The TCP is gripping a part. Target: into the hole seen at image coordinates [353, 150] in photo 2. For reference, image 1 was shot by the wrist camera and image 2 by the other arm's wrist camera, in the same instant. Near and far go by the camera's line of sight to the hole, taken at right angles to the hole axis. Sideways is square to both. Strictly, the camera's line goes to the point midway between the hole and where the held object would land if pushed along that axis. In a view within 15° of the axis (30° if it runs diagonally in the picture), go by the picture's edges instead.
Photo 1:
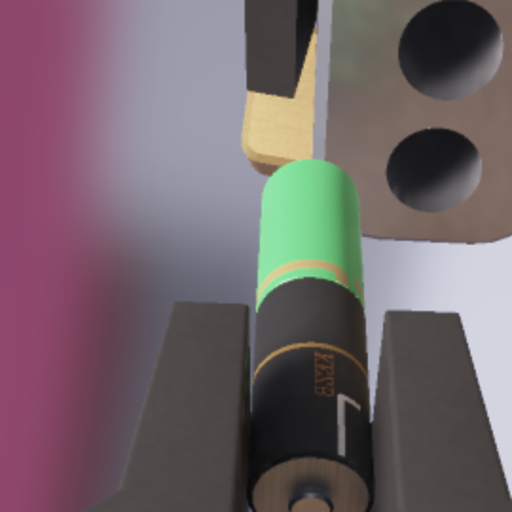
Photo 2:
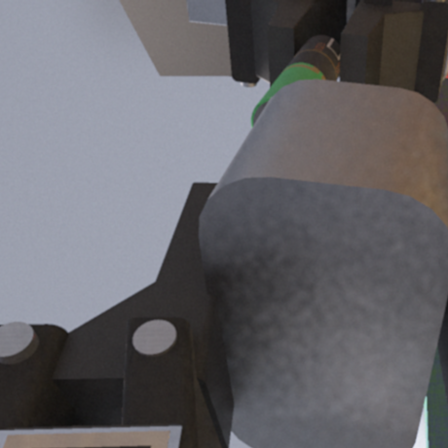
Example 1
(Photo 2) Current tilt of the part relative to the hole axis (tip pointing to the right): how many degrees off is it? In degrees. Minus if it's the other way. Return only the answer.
-2

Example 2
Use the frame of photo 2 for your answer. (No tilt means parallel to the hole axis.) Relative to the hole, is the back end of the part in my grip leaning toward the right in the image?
Yes

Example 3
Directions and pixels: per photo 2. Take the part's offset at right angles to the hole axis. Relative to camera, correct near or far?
Near

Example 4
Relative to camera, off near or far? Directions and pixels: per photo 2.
Far

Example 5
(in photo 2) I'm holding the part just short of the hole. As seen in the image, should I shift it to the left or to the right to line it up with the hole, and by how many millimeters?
To the right, 12.7 mm

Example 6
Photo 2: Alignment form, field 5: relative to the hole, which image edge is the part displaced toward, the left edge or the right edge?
Left edge

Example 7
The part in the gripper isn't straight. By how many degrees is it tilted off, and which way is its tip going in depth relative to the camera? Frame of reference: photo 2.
2°, tip toward the camera
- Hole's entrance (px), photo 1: (434, 171)
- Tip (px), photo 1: (310, 201)
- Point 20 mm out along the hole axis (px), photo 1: (443, 278)
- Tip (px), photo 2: (279, 126)
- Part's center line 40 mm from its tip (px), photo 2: (320, 63)
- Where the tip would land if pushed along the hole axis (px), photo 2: (264, 154)
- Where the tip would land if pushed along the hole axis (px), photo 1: (312, 145)
